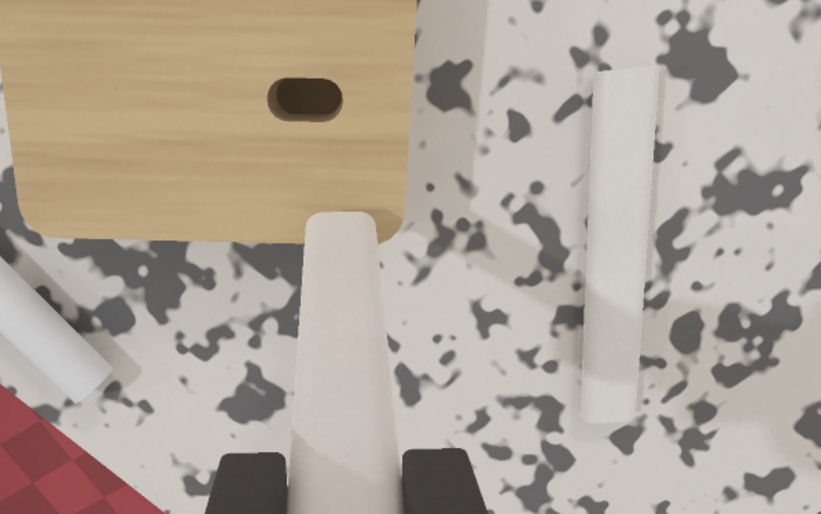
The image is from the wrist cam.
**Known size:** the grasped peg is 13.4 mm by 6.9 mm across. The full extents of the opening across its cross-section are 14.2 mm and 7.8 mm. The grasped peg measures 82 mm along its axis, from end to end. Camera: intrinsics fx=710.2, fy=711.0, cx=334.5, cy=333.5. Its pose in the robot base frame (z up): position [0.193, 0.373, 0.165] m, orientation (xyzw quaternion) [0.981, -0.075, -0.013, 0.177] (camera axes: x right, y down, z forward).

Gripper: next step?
Tilt the grasped peg's rear end 15 deg toward the top of the picture, pivoting on its tip. Roll it 3 deg clockwise, as seen from its rear end. Move the grasped peg 6.7 mm to the left and 23.0 mm toward the top of the picture. Then guide it straight in.

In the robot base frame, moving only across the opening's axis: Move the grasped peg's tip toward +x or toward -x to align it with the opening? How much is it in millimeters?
3.1 mm -x

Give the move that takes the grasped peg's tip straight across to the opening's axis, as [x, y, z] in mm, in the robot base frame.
[-3.1, 23.7, 0.0]

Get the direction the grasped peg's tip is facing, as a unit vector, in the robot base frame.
[0.04, 0.26, -0.96]

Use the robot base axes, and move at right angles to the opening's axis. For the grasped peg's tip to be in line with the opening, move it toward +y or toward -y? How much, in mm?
23.7 mm +y

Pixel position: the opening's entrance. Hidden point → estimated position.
[305, 100]

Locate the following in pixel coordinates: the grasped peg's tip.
[340, 228]

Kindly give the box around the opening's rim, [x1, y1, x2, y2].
[267, 77, 342, 122]

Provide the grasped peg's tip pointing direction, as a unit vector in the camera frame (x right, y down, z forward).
[0.00, -0.59, 0.81]

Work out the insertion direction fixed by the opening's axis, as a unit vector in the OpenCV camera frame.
[0.00, -0.35, 0.94]

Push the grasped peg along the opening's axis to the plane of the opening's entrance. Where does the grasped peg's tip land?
[340, 222]
